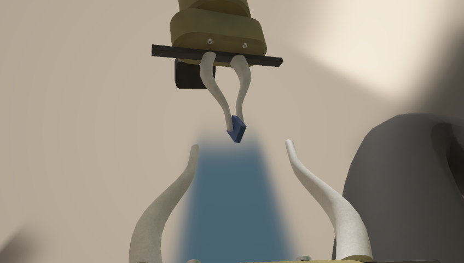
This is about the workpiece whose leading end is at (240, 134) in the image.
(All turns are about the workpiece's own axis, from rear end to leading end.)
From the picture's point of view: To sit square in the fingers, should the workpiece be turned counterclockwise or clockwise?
Counterclockwise
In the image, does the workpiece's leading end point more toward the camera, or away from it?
Toward
